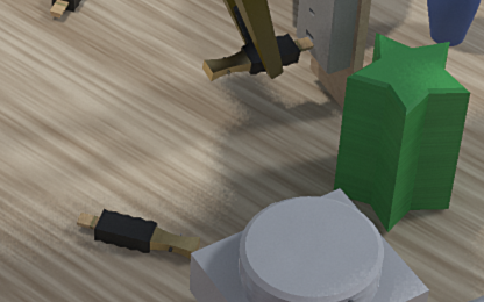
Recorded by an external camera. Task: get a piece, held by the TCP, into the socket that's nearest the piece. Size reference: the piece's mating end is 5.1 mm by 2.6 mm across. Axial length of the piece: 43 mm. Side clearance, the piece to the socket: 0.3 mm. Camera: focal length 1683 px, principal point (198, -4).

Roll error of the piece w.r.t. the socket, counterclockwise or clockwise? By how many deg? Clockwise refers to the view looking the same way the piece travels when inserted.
Hard to tell from this view: probably between 25° clockwise and 15° counterclockwise. A closer look or another angle would help.

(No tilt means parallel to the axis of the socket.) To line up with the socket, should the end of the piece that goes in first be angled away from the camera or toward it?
toward

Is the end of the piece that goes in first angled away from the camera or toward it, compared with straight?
away

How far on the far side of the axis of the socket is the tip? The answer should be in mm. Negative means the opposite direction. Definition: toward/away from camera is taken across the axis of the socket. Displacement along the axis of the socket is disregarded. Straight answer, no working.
-0.9
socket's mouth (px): (309, 36)
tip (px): (310, 43)
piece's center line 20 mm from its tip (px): (263, 55)
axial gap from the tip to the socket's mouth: 1.0 mm
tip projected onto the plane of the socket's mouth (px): (312, 42)
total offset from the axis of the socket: 2.9 mm
